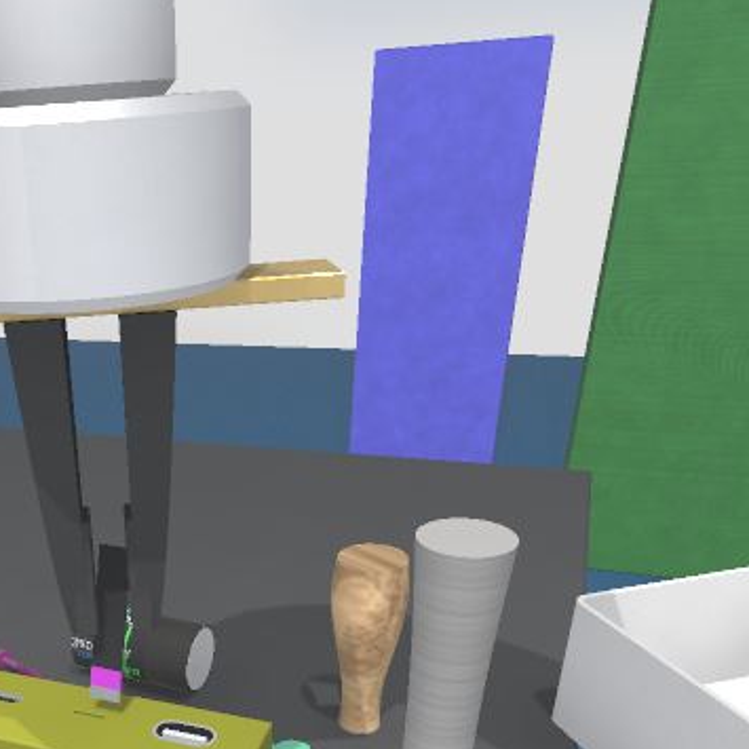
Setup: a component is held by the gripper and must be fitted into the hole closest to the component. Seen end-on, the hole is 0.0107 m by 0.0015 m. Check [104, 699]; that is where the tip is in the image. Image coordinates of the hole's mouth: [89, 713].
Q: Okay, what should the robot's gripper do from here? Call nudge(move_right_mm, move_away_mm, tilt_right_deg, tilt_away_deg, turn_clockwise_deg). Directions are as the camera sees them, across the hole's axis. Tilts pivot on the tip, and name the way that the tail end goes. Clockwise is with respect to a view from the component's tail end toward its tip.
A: nudge(-5.1, 0.6, -9, -14, -2)
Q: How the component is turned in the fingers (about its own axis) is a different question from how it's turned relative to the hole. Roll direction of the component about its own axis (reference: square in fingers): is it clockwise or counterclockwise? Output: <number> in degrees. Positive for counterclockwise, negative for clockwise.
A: -26
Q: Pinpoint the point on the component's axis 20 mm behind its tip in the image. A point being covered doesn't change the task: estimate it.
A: [109, 637]
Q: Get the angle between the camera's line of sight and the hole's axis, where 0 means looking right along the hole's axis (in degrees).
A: 56
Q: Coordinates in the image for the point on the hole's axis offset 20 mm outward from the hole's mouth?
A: [84, 659]
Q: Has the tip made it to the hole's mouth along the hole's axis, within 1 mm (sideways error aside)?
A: No
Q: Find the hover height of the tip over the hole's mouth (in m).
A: 0.0052
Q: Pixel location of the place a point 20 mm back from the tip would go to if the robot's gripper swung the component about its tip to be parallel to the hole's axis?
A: [99, 643]
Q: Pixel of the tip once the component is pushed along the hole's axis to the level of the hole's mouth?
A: [106, 713]
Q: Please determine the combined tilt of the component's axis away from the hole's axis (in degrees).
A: 16
